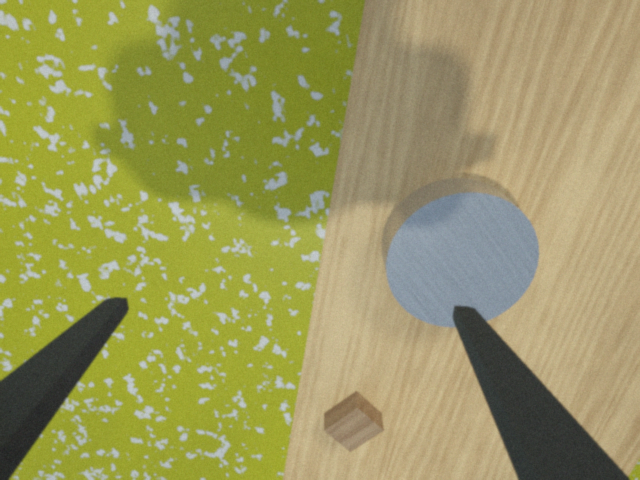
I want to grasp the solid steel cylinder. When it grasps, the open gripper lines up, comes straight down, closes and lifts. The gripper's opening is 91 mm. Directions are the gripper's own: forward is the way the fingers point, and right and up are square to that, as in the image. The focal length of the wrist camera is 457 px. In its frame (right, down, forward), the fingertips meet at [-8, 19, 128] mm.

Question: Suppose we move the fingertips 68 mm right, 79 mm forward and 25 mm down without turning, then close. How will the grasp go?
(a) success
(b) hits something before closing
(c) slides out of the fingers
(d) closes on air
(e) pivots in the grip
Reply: a

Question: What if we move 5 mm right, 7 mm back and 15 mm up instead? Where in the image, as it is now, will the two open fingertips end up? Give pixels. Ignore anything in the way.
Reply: [129, 266] and [489, 274]

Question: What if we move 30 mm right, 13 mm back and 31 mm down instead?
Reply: [231, 425] and [556, 434]
